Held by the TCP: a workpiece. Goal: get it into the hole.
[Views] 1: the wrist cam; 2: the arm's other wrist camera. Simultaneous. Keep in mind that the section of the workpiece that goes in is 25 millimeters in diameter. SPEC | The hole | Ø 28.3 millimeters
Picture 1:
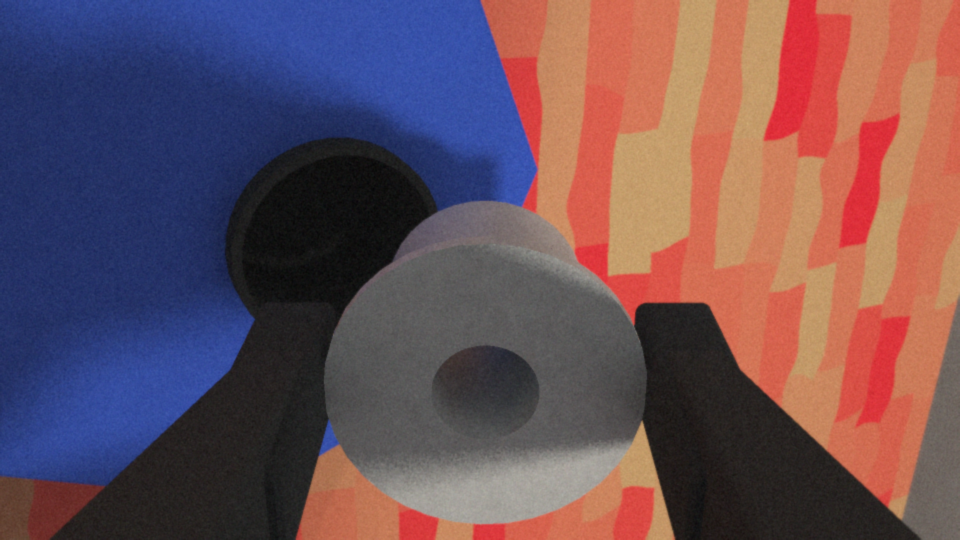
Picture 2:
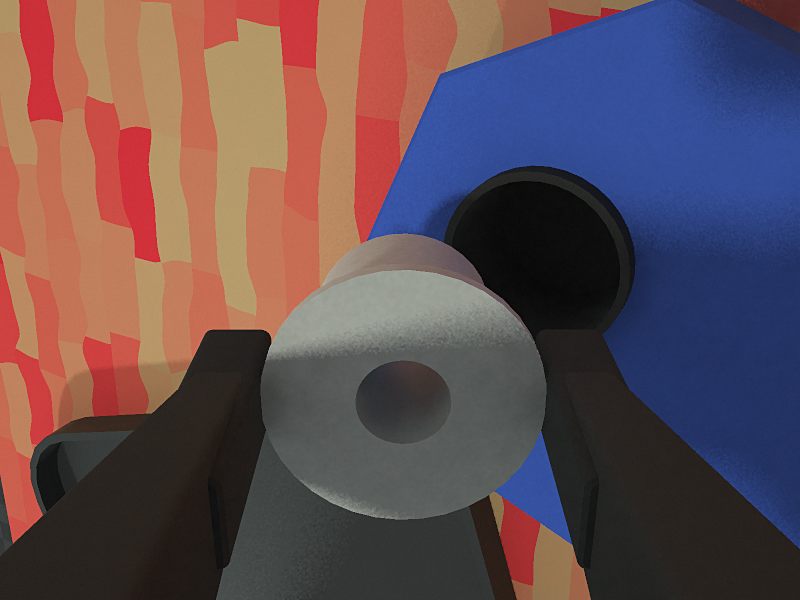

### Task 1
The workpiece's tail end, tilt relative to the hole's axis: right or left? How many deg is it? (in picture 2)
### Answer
right, 25°

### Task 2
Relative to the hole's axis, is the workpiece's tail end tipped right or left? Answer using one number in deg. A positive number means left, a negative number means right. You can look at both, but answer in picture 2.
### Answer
-25

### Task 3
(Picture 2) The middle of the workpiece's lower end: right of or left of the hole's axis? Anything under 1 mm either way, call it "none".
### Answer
left

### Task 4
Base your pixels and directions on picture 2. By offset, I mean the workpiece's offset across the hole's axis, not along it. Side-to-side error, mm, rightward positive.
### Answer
-12 mm

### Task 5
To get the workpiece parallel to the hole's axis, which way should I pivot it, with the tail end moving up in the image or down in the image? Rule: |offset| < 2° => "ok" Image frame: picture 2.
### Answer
ok
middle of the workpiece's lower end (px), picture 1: [485, 292]
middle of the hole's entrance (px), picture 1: [341, 250]
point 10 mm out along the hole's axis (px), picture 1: [363, 276]
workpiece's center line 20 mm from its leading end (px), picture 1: [485, 371]
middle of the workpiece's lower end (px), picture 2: [403, 315]
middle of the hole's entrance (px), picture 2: [531, 266]
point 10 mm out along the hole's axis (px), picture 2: [512, 287]
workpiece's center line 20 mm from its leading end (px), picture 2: [403, 383]
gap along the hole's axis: 24 mm
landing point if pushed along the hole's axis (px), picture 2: [464, 263]
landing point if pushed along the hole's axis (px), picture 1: [416, 229]
